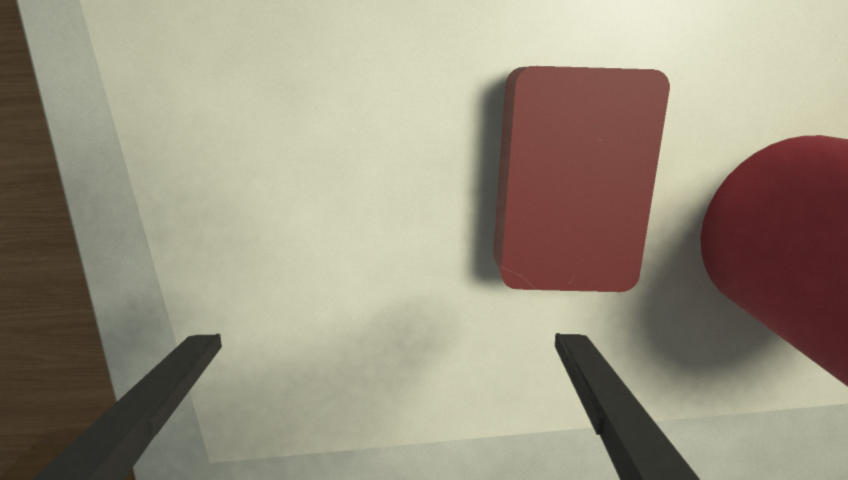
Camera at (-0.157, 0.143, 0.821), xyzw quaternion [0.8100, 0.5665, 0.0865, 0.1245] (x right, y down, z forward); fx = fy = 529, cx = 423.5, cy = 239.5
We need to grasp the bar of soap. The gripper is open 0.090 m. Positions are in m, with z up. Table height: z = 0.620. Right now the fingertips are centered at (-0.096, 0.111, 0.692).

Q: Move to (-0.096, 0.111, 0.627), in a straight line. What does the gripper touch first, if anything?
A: The bar of soap

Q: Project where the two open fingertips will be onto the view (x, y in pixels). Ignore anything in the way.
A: (283, 259) and (515, 259)

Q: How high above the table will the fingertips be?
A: 0.007 m
